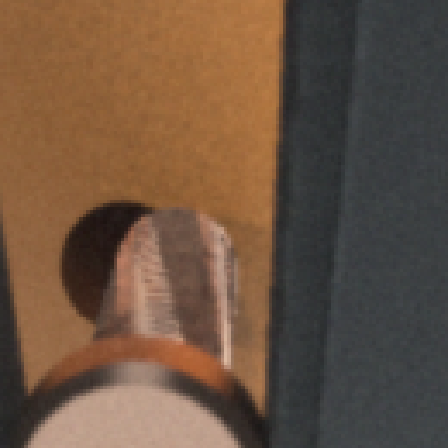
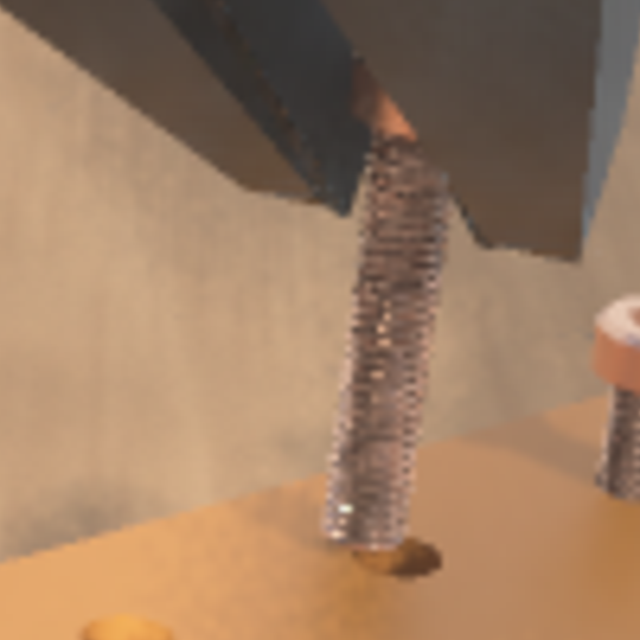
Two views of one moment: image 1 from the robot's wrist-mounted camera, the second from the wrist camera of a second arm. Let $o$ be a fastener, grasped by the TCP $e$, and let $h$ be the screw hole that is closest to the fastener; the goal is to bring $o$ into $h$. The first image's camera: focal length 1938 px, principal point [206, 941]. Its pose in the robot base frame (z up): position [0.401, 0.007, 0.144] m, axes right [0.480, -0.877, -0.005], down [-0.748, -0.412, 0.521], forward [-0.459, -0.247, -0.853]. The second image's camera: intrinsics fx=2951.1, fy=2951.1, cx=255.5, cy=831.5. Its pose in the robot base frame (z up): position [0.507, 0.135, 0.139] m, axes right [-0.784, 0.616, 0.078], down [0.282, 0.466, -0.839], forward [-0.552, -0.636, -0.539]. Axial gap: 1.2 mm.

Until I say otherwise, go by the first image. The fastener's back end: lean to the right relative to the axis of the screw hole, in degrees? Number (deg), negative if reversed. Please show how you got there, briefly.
Tip at [177, 268]
20 mm back along its center line: [156, 384]
If it were straight, that would be at [168, 380]
The difference has a component of 11.9 px to the left
At about 25.02 px/mm, that's 11.9 / 25.02 = 0.5 mm
Its back end leans asin(0.5 / 20) = 1° that way, so its tip points to the right
Answer: -1

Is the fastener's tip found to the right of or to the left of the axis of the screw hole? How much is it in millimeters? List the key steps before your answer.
Tip at [177, 268], screw hole at [124, 268]
Gap along the axis ≈ 1.2 mm
Pushed straight in, it lands at [177, 262]
Its miss has a component of 53.6 px to the right
Scale that way ≈ 20.28 px/mm
Offset = 53.6 / 20.28 = 2.6 mm
Answer: Right, 2.6 mm

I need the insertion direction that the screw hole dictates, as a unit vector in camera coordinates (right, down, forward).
[0.00, -0.52, 0.85]

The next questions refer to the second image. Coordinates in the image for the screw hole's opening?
[397, 556]

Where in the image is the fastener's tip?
[363, 533]

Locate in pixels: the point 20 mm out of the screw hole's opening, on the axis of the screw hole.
[428, 288]

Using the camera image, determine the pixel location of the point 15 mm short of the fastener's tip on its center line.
[390, 335]

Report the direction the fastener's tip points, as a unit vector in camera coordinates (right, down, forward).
[-0.10, 0.84, 0.54]

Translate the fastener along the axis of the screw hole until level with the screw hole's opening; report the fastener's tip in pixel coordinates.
[361, 549]

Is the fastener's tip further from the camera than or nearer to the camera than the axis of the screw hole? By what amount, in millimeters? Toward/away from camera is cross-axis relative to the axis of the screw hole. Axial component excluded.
Further, 0.6 mm

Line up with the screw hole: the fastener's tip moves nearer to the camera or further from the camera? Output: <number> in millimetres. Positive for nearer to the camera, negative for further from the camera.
+0.6
